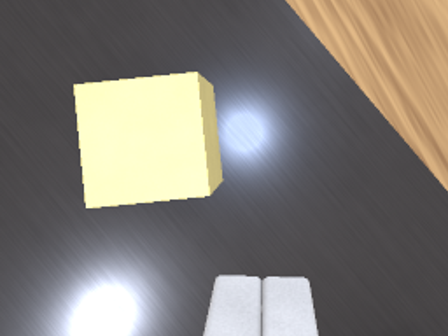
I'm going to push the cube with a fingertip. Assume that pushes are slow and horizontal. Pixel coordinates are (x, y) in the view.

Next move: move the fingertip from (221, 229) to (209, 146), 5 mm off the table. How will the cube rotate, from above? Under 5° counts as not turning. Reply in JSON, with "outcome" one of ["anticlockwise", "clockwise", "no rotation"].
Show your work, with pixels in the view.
In the view, it goes mostly up.
The center of mass is at (158, 138). Projected to the push's height, it's at (168, 138).
The push's line passes right of the center of mass.
Pushing up, right of the center of mass, turns it counterclockwise.
Answer: {"outcome": "anticlockwise"}
